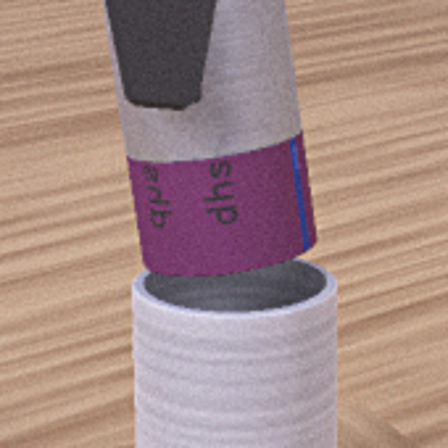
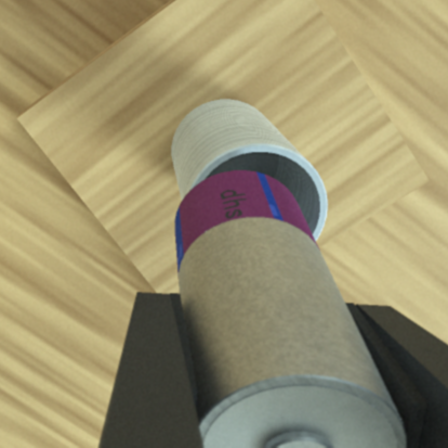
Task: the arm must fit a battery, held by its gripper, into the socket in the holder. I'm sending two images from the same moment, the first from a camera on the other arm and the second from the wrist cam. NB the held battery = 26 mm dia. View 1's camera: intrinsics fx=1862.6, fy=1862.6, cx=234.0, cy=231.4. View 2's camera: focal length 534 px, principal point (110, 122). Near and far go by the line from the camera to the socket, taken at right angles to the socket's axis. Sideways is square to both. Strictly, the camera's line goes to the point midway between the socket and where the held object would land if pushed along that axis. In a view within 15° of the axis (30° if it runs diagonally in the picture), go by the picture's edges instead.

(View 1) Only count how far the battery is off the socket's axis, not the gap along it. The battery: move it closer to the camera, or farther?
Closer
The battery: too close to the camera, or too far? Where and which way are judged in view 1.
Too far
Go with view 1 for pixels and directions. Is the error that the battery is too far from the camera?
Yes
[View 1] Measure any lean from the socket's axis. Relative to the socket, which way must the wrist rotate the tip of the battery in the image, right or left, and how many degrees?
Left, 8 degrees
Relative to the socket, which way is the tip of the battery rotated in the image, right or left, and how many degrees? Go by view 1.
Right, 8 degrees
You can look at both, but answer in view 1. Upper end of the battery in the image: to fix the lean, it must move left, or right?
right
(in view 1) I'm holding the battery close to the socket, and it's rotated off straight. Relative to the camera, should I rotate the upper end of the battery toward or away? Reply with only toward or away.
toward
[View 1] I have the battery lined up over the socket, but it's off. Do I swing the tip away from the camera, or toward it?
Away from the camera.
